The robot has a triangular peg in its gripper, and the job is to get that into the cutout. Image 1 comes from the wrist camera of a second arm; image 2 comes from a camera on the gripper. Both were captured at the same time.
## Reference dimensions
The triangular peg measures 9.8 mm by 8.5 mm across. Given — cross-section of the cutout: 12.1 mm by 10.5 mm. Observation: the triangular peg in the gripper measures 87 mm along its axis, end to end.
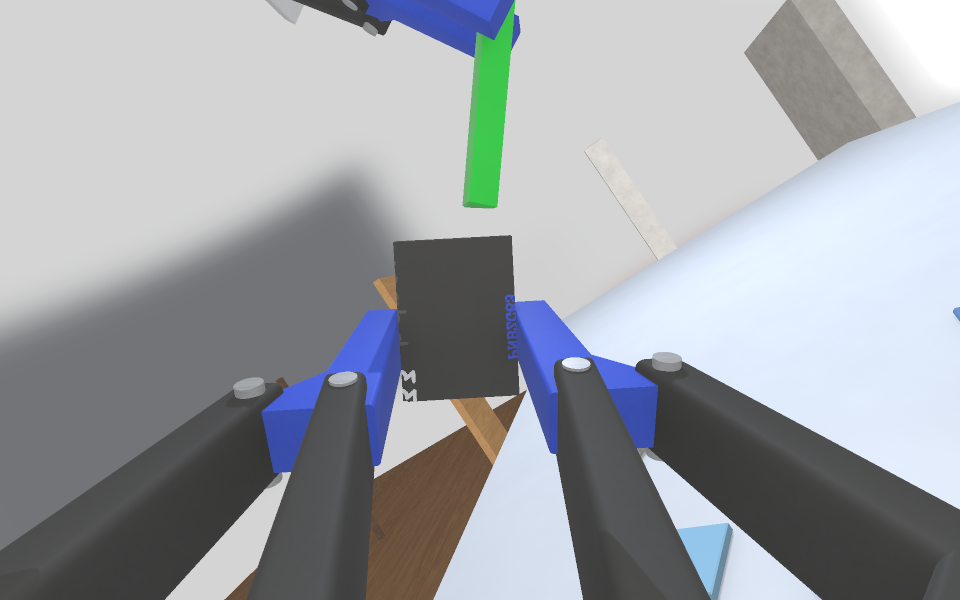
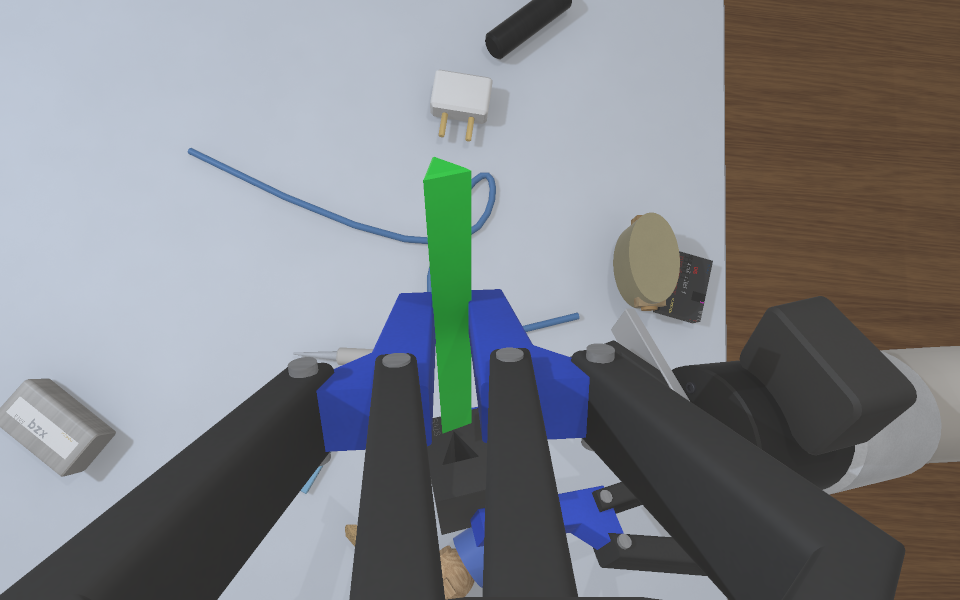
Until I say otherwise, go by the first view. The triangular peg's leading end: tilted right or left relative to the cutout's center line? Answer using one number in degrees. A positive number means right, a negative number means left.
-8
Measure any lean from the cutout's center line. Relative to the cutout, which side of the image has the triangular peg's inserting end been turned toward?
Left
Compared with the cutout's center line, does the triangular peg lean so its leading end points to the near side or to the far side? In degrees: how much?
far side, 2°
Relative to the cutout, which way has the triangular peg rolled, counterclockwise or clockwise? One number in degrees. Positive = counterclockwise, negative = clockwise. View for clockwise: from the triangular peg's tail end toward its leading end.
+9
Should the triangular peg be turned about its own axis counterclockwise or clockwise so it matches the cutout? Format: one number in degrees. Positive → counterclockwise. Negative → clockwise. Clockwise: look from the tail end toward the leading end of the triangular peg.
-9
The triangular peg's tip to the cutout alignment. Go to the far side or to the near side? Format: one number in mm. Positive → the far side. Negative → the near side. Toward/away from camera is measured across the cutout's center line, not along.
0.0
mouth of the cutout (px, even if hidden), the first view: (455, 242)
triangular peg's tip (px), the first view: (476, 206)
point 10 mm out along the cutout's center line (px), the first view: (453, 203)
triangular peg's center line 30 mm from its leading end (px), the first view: (486, 87)
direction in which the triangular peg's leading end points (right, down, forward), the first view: [-0.08, 0.99, 0.08]
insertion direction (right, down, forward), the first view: [0.05, 1.00, 0.06]
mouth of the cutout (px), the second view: (458, 450)
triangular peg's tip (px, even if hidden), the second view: (453, 422)
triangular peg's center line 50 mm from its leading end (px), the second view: (448, 306)
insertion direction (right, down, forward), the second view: [0.00, 0.63, 0.78]
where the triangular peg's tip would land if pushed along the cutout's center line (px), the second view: (454, 433)
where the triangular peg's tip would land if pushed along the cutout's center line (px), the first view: (477, 241)
